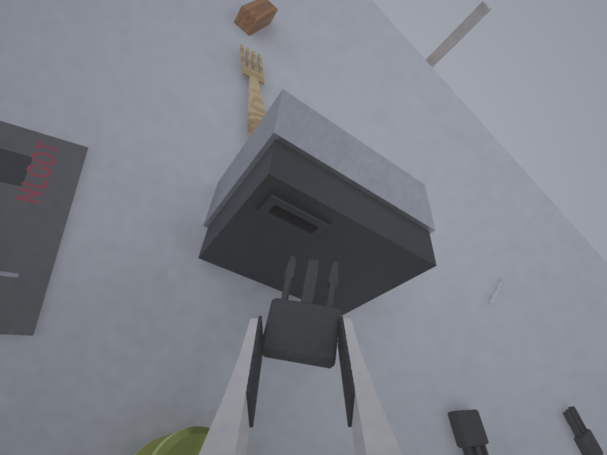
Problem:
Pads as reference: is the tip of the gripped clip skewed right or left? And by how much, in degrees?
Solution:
10 degrees right

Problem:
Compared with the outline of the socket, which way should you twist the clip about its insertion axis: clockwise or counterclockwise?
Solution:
Twist it clockwise.

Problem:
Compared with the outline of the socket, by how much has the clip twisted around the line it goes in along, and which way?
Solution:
Anticlockwise, 34°.

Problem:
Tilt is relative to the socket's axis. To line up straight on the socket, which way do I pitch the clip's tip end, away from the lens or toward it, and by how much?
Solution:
Away from the lens, 4°

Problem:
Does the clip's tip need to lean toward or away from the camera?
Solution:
It needs to lean away from the camera.

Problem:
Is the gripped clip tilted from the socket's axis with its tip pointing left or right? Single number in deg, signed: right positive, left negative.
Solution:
6

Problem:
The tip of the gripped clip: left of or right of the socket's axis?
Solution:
Right

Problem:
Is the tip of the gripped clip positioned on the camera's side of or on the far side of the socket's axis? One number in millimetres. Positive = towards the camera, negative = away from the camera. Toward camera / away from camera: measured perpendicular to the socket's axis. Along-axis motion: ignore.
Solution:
-7
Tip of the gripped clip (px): (314, 262)
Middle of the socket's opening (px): (293, 219)
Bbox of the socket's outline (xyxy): [267, 204, 319, 234]
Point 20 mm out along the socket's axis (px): (288, 263)
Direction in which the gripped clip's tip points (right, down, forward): [0.17, -0.79, 0.59]
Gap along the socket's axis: 14 mm
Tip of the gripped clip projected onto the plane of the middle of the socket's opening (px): (315, 232)
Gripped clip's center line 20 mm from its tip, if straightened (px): (311, 311)
